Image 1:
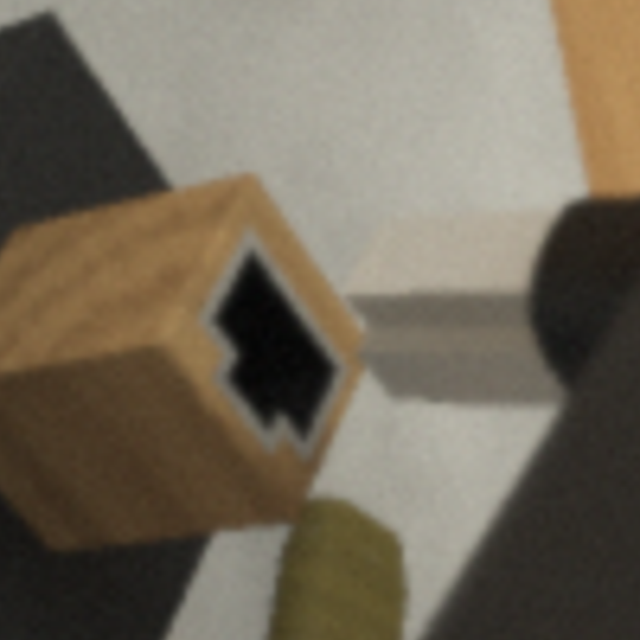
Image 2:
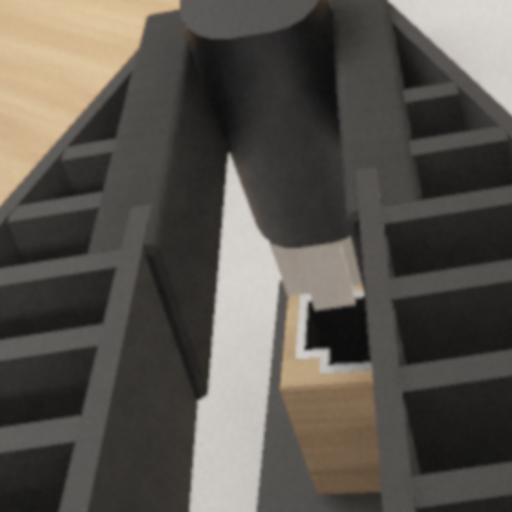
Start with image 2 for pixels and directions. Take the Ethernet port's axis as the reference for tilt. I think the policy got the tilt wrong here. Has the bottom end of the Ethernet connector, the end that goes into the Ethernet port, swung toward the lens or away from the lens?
away

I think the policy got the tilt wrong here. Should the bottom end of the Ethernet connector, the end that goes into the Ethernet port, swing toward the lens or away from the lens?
toward

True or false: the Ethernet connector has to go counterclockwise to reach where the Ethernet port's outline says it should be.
False.

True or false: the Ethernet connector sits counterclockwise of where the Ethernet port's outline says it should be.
True.

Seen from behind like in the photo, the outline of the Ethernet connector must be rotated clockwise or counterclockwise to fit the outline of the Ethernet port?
clockwise

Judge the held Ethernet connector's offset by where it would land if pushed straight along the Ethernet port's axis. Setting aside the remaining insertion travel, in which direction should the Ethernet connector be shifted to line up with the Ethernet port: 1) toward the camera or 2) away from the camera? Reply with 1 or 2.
1

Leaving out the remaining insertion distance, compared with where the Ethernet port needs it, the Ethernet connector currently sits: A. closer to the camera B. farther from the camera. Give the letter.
B
